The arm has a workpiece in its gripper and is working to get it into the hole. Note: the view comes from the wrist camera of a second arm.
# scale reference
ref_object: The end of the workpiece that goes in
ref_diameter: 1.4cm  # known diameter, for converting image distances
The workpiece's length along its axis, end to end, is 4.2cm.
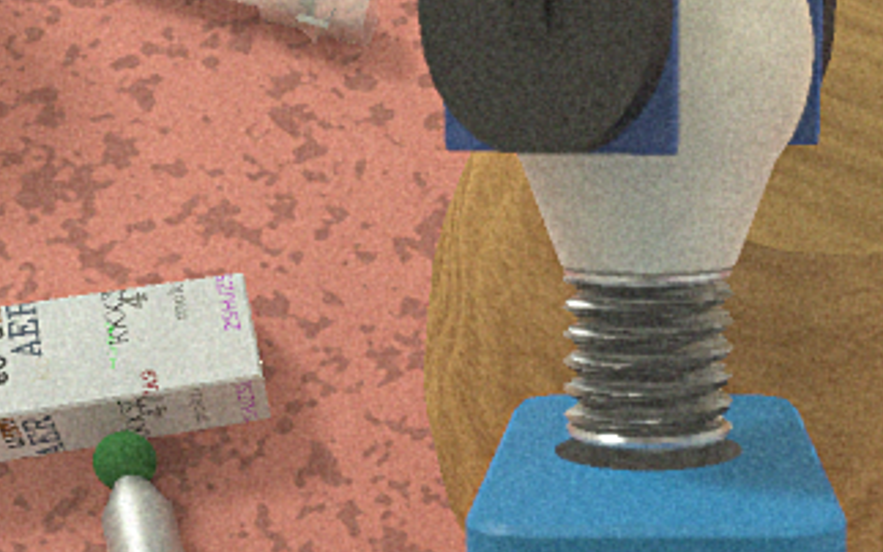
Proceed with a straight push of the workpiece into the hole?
Yes. It's lined up and straight, so push it straight in.
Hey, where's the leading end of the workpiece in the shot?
(648, 434)
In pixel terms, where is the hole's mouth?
(648, 448)
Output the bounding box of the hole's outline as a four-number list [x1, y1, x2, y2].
[554, 429, 742, 470]
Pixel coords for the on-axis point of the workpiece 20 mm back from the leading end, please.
(648, 185)
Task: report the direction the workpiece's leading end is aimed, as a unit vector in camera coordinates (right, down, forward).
[0.00, 0.96, 0.28]
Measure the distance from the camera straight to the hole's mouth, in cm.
12.8 cm
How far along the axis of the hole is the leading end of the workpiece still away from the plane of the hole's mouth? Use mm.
1.2 mm
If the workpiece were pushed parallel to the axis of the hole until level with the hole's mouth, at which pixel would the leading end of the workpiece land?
(648, 448)
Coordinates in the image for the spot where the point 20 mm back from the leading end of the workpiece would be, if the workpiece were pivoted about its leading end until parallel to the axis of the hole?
(648, 185)
